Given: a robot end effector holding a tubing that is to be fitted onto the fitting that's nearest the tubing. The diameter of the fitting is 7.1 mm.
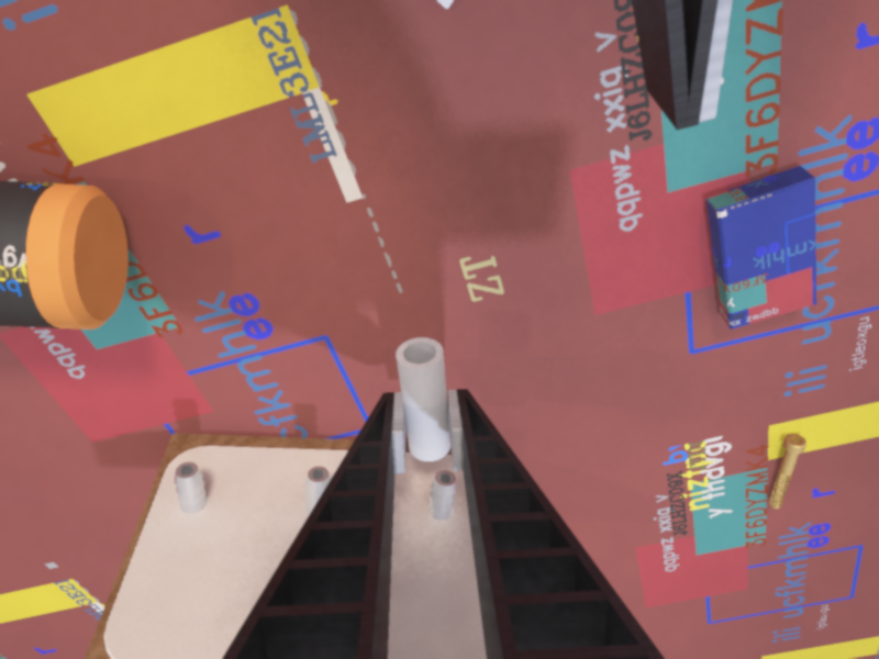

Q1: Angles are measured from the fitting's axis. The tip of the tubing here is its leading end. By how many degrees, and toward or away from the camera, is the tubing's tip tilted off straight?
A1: 4 degrees, away from the camera.
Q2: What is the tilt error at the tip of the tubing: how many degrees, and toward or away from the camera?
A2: 4° away from the camera
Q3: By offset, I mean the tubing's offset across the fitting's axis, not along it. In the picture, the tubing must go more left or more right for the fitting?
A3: More right
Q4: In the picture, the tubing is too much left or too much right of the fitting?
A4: Too much left
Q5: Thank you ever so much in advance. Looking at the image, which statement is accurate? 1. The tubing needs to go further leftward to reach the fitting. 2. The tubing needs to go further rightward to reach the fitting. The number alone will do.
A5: 2
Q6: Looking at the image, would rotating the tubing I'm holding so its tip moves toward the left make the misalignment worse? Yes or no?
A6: No
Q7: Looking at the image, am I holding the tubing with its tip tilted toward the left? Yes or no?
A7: No
